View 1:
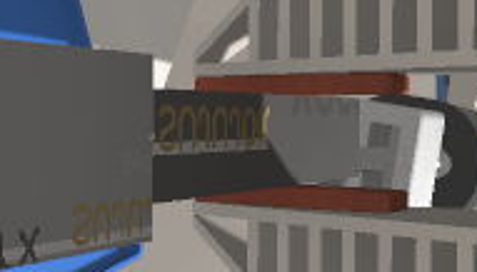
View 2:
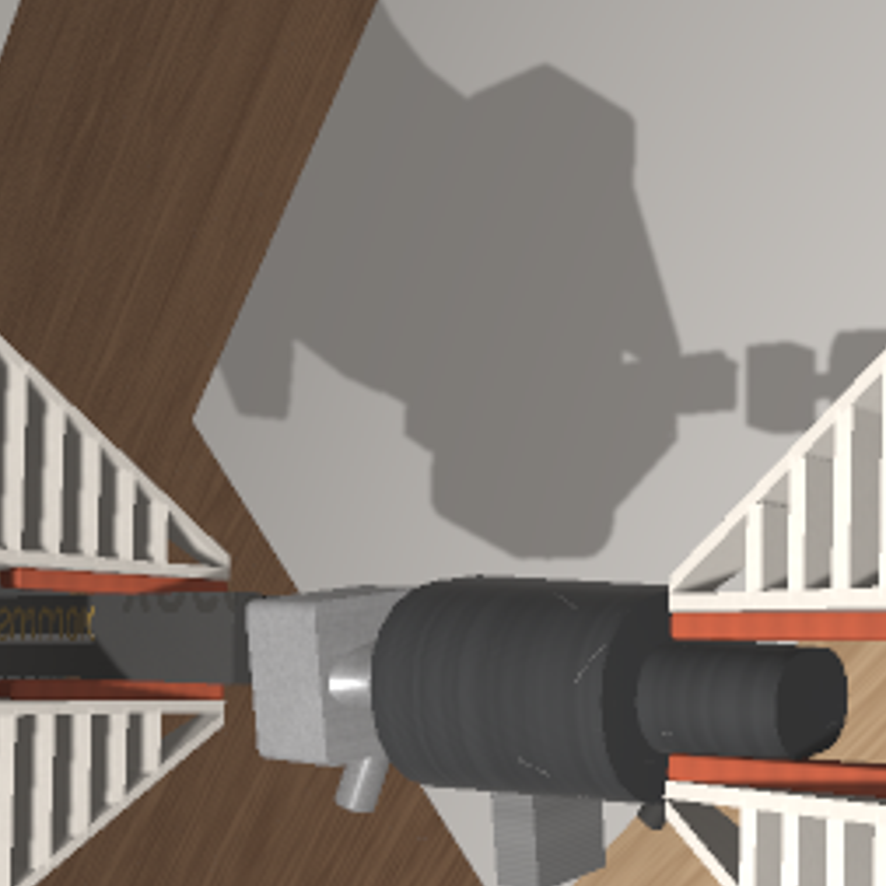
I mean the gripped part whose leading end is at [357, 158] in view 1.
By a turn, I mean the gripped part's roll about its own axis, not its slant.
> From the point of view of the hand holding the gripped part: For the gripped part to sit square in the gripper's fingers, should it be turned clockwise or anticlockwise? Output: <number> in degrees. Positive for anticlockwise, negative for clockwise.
-9

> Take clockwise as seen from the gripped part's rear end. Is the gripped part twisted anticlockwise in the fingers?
yes

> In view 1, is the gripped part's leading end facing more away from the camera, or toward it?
toward
